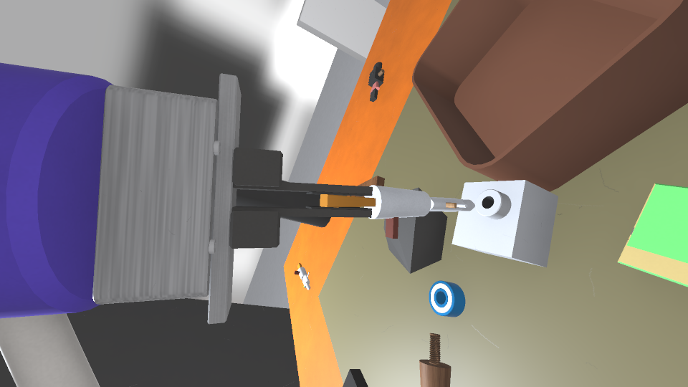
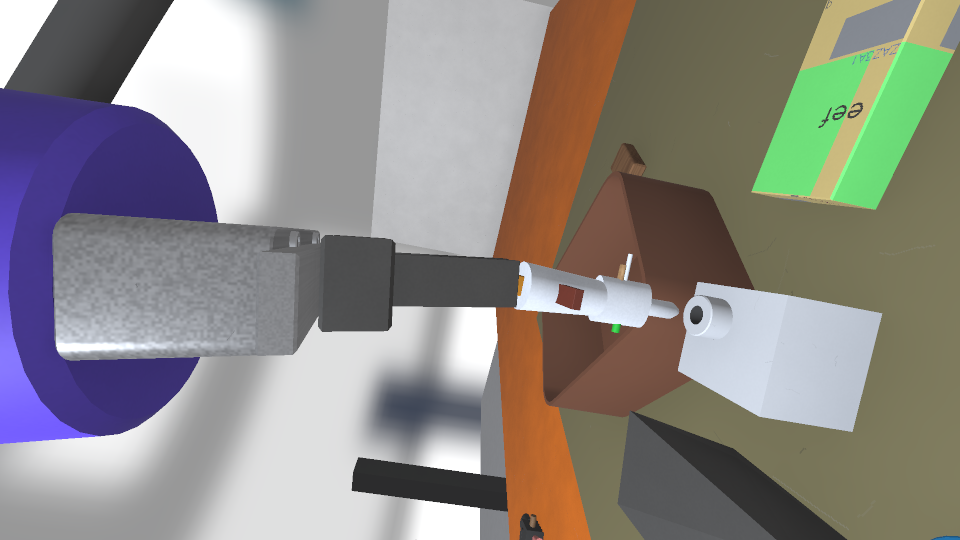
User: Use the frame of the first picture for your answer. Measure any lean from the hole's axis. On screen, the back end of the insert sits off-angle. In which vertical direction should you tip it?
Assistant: Up
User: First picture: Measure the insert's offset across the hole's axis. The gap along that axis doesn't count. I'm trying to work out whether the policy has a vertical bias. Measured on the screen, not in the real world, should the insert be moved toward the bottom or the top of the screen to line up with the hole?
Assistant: Top
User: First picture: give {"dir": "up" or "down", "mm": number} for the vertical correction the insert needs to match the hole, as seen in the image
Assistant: {"dir": "up", "mm": 4.8}
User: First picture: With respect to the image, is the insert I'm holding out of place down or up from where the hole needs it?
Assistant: down
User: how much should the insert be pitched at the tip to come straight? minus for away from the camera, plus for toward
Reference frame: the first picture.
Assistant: +4.0°
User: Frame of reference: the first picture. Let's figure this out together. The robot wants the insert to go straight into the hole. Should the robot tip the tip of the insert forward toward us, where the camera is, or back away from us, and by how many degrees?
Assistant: Forward toward us, 4.0 degrees.
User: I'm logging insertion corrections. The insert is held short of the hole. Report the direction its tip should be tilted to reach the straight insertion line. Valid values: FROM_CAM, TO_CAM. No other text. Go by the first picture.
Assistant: TO_CAM
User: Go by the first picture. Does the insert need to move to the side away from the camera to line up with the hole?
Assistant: Yes
